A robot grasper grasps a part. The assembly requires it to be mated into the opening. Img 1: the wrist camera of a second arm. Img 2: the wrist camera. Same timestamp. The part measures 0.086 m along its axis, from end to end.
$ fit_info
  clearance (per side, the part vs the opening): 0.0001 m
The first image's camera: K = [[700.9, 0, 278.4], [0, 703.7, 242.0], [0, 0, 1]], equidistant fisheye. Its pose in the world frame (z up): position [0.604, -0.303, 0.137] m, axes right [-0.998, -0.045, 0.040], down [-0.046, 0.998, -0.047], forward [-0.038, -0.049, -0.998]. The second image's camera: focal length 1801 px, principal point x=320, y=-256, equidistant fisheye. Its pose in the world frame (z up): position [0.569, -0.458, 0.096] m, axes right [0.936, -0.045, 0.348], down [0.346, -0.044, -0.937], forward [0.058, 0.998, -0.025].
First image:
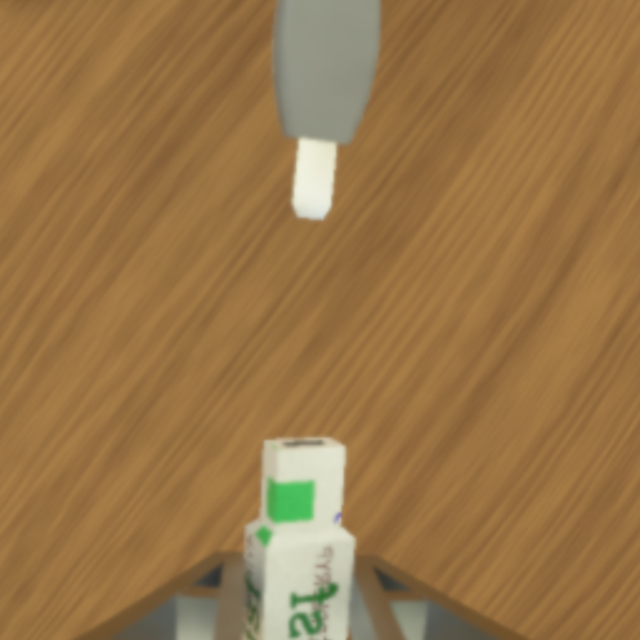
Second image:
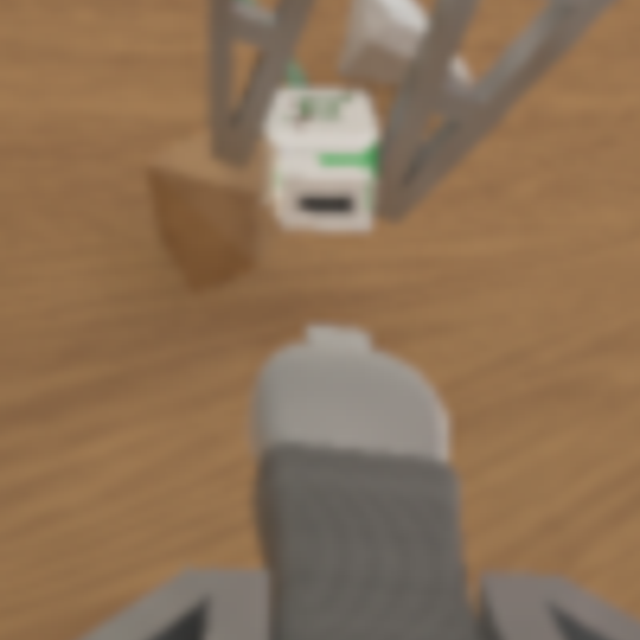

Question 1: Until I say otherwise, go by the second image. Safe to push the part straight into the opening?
Not yet. Tilt the part's tail end 6° to the far side, pivoting on its tip. Twist it 5° counterclockwise, as seen from its tail end. Shift the part 1 mm right and 3 mm to the near side. Then push it straight in.
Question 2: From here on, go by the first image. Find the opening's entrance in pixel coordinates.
x=304, y=443
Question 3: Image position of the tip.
x=308, y=218
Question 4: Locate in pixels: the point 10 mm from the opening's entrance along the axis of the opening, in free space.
x=308, y=366
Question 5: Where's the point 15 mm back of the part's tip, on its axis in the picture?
x=320, y=104
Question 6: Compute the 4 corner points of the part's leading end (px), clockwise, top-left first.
x=295, y=216, x=297, y=216, x=322, y=219, x=320, y=219
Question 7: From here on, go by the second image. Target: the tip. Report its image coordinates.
x=336, y=333
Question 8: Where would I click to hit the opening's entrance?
x=326, y=203
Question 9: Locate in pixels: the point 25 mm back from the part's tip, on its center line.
x=346, y=423
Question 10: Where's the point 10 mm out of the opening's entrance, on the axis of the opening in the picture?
x=331, y=233
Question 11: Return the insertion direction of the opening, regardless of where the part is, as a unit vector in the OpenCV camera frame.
[-0.05, -0.04, 1.00]
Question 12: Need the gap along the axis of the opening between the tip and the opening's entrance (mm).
29
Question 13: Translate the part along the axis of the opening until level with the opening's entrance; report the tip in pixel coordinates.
x=320, y=232
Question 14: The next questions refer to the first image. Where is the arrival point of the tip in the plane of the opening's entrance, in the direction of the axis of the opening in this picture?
x=298, y=437
